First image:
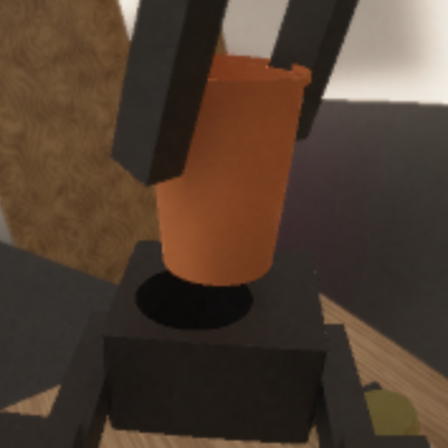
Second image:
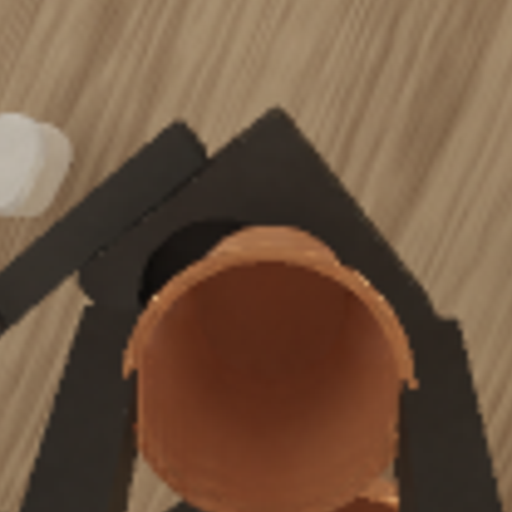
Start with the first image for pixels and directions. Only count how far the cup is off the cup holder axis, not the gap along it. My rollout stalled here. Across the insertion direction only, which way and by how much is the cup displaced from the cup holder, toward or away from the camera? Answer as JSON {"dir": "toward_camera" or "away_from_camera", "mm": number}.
{"dir": "away_from_camera", "mm": 8.7}

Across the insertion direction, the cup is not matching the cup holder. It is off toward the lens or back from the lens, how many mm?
Back from the lens, 8.7 mm.

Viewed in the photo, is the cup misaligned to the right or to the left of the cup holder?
Right

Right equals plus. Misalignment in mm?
6.3 mm

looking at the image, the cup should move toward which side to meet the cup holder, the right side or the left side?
the left side
